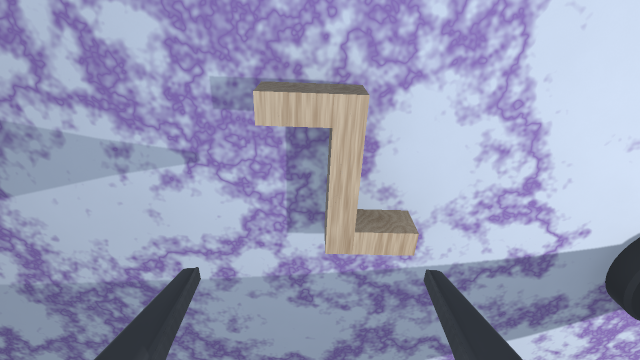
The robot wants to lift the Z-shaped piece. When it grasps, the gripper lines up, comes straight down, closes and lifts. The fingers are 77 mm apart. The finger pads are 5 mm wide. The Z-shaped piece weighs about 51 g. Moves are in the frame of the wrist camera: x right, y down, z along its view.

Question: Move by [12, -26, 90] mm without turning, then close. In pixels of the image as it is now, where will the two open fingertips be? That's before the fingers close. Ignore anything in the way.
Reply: [273, 189] and [396, 190]

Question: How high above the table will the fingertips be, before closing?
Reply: 12 mm

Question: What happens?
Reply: It's held firmly, and lifts cleanly.

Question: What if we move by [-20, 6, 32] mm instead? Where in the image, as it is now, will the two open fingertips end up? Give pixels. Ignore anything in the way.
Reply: [182, 265] and [356, 266]

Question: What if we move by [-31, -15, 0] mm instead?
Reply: [108, 228] and [334, 231]

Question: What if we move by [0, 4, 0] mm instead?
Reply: [200, 283] and [424, 285]

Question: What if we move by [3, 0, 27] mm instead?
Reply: [231, 254] and [411, 255]

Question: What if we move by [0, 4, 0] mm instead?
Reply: [200, 285] and [424, 287]

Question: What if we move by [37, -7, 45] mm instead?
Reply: [312, 229] and [470, 231]

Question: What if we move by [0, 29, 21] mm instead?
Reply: [219, 328] and [407, 329]

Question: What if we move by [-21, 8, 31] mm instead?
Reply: [178, 270] and [352, 271]
